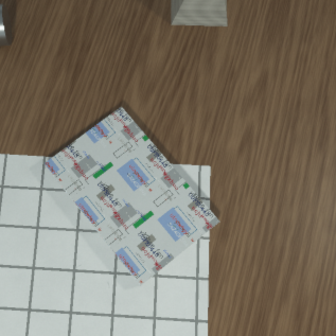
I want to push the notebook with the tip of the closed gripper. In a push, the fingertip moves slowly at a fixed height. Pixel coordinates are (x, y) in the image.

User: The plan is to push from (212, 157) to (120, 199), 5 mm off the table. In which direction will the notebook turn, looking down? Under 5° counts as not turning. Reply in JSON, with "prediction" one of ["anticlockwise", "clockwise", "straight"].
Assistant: {"prediction": "straight"}
